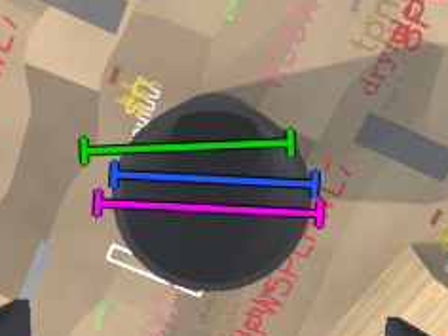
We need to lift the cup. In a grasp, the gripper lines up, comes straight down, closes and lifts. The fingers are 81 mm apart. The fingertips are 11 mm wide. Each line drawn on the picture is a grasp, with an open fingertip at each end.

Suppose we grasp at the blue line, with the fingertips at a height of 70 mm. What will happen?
It's held firmly, and lifts cleanly.
